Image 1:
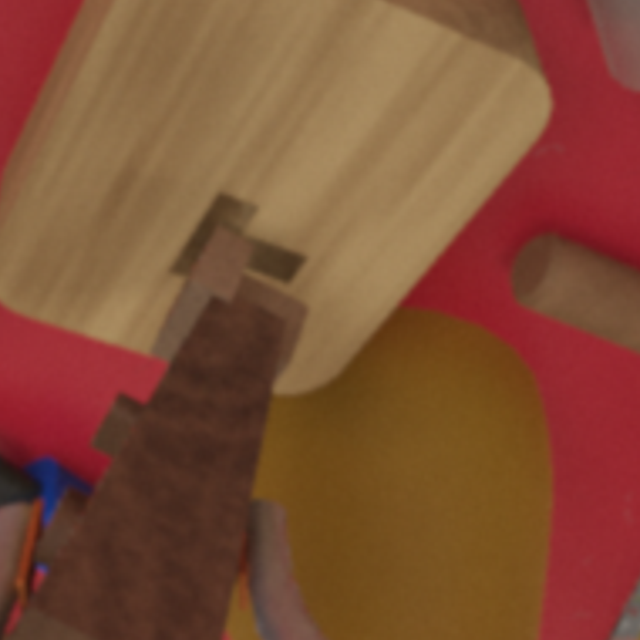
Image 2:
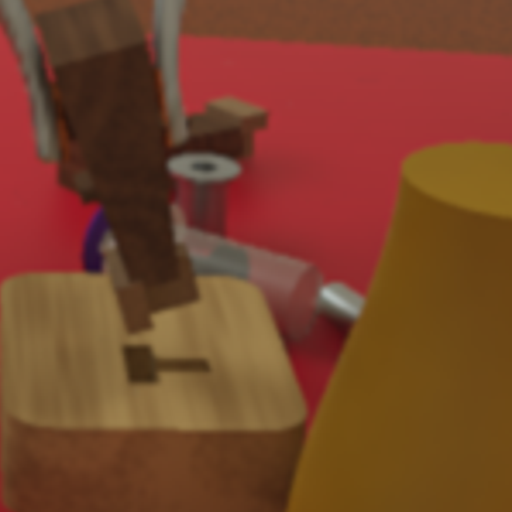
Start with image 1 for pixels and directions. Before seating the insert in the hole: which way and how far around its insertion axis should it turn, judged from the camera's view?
clockwise 4°

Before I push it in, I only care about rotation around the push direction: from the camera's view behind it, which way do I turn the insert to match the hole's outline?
Clockwise

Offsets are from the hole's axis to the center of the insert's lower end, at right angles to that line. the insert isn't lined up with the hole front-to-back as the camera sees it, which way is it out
forward, toward the camera

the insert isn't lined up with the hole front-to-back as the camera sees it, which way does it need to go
back, away from the camera

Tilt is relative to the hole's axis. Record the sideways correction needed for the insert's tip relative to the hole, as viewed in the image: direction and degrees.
Left, 17°

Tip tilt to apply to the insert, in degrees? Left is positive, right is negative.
+17°

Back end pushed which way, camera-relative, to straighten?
Away from the camera.

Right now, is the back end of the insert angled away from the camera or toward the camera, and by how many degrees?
Toward the camera, 2 degrees
